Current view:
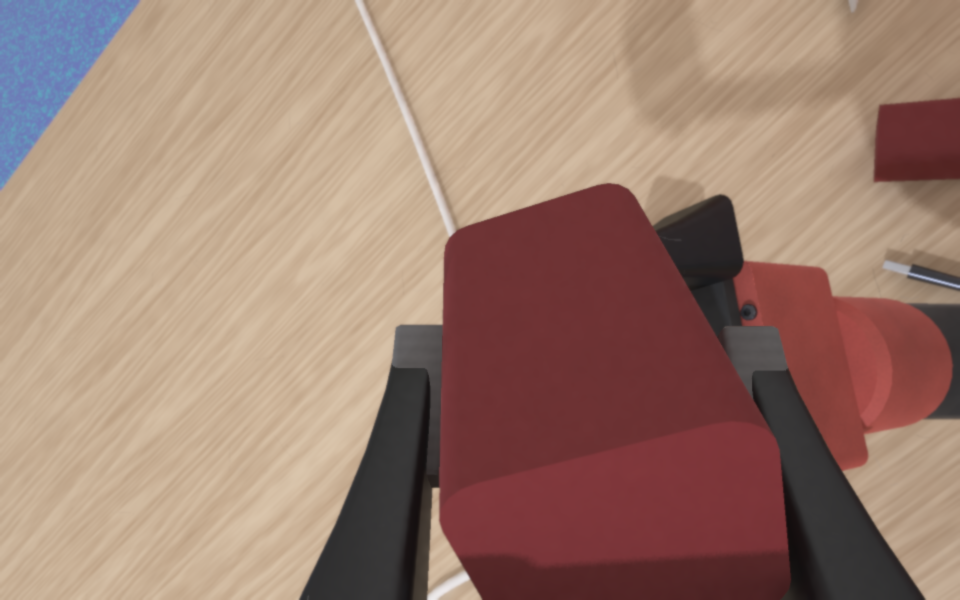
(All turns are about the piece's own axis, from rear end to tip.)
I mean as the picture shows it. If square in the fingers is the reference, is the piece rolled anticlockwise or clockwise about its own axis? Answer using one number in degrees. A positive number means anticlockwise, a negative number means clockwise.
17
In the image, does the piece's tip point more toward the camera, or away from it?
away
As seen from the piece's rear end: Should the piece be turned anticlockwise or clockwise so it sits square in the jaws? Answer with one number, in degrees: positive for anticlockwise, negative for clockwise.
-17
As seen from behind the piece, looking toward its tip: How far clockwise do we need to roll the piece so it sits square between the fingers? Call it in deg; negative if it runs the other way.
17
